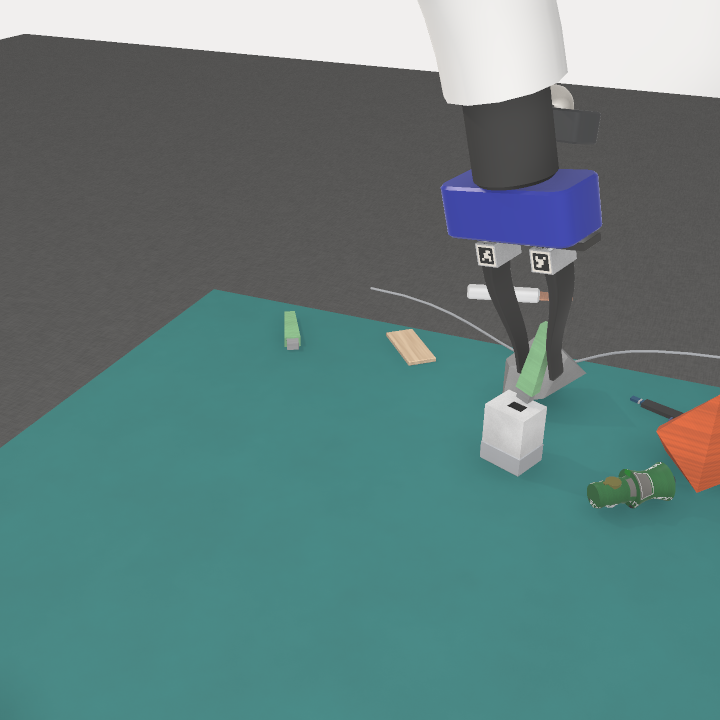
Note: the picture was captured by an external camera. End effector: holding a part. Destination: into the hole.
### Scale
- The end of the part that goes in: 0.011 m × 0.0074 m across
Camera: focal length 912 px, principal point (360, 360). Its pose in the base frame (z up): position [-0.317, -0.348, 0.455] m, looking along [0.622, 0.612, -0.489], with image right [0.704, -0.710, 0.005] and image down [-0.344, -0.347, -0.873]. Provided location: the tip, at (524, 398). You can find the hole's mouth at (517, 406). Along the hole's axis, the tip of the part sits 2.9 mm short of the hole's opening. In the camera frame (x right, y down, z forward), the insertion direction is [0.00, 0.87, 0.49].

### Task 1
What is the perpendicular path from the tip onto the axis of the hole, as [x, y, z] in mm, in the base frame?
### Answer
[-8.9, -0.3, 0.0]
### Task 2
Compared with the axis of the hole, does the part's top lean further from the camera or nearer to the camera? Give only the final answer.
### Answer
nearer
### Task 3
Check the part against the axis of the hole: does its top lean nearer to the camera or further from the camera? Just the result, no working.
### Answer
nearer
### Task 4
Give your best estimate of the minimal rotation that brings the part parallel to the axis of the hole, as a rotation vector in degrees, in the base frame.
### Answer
[-12, 1, 0]
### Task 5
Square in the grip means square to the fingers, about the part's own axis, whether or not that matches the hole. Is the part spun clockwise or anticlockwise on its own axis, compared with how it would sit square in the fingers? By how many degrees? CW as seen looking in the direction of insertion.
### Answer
Hard to tell from this view: probably between 15° clockwise and 15° anticlockwise. A closer look or another angle would help.
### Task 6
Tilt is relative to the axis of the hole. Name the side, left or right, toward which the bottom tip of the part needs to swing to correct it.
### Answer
right
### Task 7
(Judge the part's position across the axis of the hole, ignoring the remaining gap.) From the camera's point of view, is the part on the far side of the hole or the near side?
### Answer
The far side
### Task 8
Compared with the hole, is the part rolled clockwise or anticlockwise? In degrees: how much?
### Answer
Unclear from this view: somewhere between 26° clockwise and 5° anticlockwise. A closer look or another angle would help.
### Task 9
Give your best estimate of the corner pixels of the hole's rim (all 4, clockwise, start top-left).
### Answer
(507, 405), (514, 401), (527, 407), (520, 411)
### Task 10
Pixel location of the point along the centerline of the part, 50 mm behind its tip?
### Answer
(541, 346)
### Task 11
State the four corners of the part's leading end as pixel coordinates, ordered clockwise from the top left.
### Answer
(516, 396), (521, 393), (532, 400), (527, 404)
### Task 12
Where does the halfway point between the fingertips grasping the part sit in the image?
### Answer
(540, 374)
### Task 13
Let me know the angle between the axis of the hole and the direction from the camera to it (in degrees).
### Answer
58°
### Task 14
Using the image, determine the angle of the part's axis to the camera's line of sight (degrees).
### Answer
53°
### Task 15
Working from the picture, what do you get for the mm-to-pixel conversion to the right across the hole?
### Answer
1.4
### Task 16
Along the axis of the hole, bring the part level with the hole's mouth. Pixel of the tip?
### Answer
(524, 402)
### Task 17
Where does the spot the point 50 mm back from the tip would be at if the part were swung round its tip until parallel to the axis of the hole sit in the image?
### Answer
(530, 340)
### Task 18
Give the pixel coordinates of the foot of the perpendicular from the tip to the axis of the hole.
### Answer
(517, 403)
